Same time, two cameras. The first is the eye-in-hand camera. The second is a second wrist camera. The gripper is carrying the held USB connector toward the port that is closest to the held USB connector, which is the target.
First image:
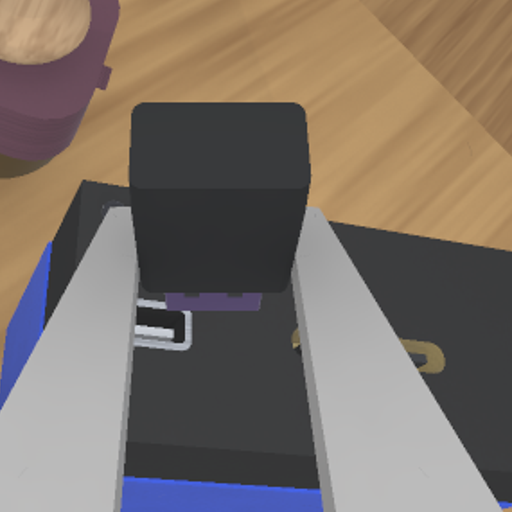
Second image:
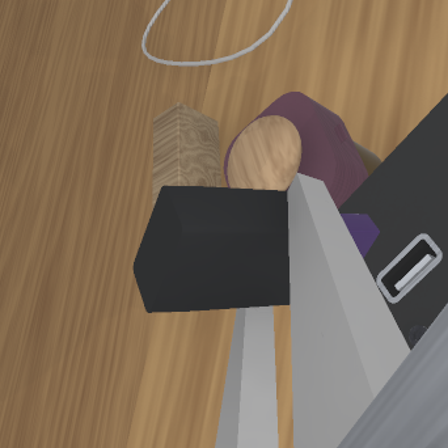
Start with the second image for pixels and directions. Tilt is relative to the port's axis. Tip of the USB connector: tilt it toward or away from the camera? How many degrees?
Away, 10°
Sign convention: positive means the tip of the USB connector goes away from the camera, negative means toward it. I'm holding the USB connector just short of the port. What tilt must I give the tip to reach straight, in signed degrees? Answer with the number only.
10
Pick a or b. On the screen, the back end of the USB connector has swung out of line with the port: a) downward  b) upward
a
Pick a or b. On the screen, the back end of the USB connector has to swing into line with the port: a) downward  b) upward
b
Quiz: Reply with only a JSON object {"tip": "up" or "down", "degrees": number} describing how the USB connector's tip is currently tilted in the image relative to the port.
{"tip": "up", "degrees": 17}
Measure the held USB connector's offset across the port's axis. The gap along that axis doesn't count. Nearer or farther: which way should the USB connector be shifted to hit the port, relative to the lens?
Farther
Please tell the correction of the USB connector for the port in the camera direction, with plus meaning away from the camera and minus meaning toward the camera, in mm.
+4.5 mm
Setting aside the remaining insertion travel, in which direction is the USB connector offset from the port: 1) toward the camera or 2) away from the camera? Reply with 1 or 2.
1
